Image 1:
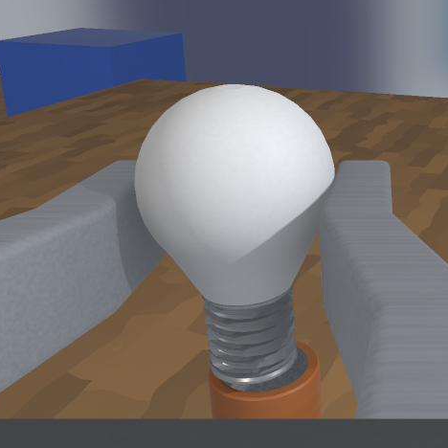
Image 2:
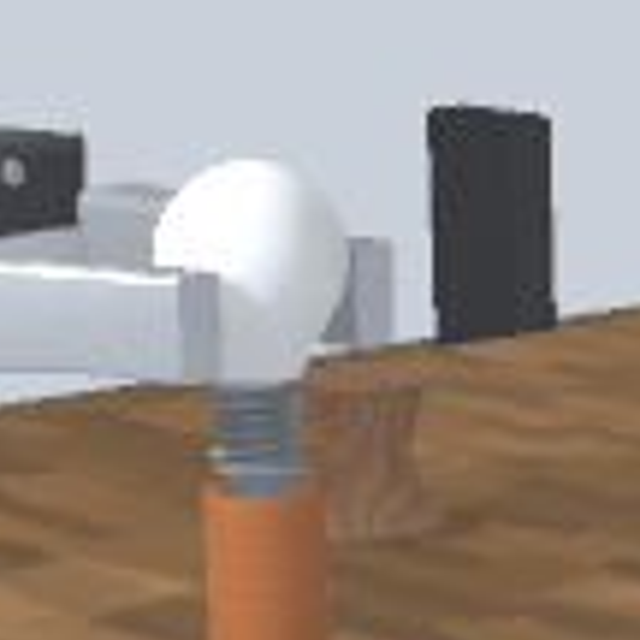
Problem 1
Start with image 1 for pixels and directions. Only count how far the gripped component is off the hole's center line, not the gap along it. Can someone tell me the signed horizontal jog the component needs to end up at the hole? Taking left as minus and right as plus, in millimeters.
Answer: +1.9 mm
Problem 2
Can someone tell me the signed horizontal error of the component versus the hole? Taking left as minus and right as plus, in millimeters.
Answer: -1.9 mm
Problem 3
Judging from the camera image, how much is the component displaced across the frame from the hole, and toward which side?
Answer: 1.9 mm toward the left
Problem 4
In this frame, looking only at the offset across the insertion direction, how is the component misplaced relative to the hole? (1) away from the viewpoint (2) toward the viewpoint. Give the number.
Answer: 2
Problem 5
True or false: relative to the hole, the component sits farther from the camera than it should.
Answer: False
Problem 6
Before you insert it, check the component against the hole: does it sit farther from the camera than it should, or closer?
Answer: Closer
